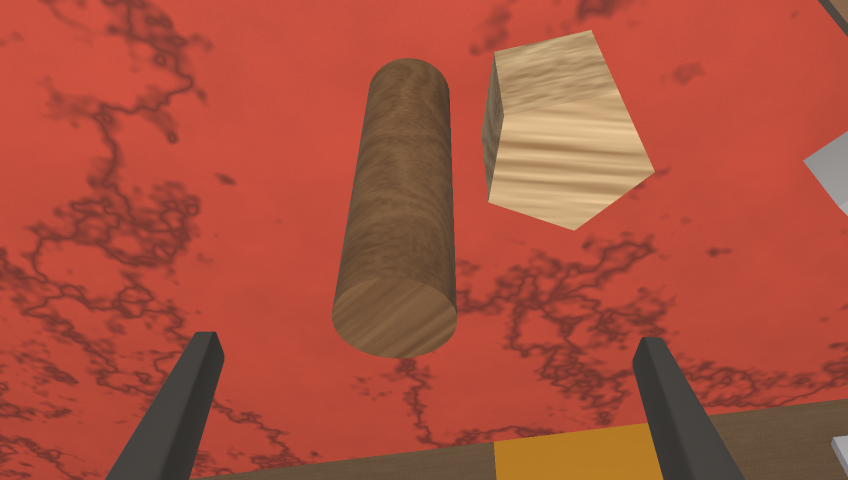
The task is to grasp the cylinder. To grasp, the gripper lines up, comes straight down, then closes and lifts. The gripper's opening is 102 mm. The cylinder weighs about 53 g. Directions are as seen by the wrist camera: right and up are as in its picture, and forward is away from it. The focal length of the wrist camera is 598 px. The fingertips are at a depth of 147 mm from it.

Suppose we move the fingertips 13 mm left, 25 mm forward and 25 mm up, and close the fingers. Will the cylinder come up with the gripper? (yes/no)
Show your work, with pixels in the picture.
Open fingertips: (203, 242) and (559, 246)
Their height above the table: 85 mm
Way in: clear.
The fingers overlap it by 28 mm from their tips.
Width at the pads: 32 mm
Once gripped, the pads press on it head-on.
Weight: about 53 g
Center of mass: (403, 184), 1 mm horizontally from the middle of where it's gripped
The pads can hold that.
Answer: yes
